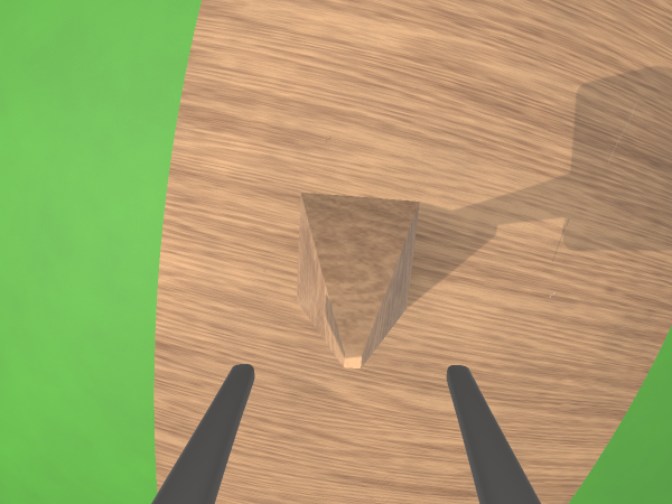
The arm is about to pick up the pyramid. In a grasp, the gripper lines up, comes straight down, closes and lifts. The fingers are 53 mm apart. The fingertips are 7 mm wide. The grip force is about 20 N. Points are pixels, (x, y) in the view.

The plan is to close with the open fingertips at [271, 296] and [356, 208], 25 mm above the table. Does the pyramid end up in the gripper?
No
